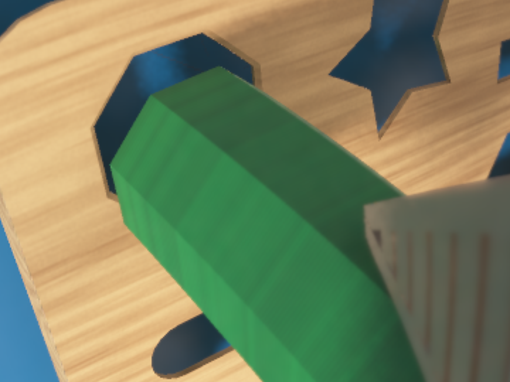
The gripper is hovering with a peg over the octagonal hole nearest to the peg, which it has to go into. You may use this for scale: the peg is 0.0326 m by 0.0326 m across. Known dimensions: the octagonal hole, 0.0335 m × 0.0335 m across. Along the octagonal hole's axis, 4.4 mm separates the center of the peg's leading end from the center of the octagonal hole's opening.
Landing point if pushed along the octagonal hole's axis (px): (180, 144)
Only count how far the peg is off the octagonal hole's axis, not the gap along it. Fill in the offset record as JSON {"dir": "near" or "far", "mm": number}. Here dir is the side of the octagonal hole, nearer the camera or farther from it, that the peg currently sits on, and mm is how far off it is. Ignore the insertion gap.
{"dir": "far", "mm": 1.2}
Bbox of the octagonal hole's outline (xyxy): [98, 37, 261, 212]
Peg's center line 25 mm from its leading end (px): (280, 230)
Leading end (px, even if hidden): (192, 154)
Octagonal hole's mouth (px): (185, 128)
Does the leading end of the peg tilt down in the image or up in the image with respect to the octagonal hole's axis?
Up
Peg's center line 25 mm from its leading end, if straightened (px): (278, 219)
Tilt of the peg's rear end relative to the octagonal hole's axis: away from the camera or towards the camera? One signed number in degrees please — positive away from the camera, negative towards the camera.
4.8
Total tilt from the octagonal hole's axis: 5.6 degrees
